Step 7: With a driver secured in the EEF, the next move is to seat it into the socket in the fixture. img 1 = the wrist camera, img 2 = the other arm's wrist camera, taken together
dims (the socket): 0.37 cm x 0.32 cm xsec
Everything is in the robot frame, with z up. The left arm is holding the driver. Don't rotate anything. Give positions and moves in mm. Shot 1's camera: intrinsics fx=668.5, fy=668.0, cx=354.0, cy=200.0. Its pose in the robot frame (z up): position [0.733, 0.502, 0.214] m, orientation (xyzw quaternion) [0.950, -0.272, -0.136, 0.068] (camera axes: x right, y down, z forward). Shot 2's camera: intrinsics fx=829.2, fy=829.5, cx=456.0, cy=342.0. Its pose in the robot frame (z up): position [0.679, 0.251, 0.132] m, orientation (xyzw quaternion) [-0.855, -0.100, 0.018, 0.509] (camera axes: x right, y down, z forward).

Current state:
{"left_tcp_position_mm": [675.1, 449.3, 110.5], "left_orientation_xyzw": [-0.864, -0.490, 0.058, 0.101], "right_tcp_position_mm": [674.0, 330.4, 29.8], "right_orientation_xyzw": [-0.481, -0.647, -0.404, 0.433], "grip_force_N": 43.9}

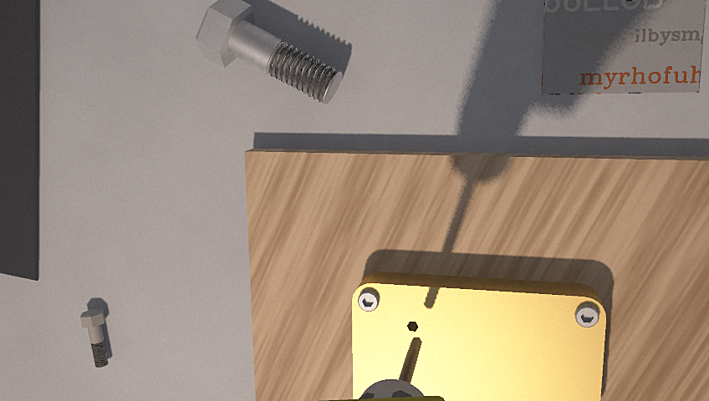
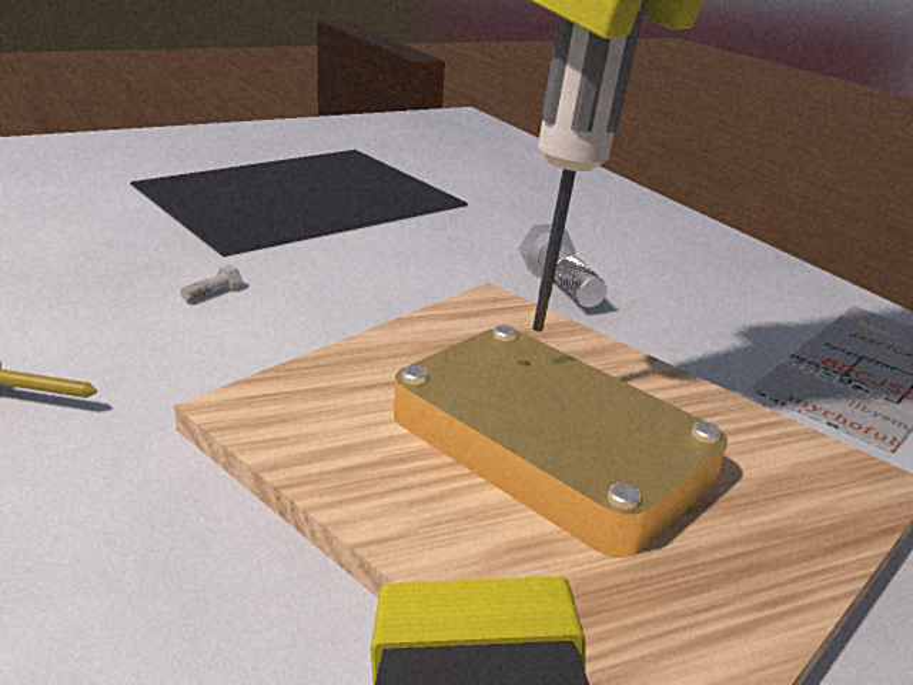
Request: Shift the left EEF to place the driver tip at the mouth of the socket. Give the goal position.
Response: [672.7, 450.6, 99.1]
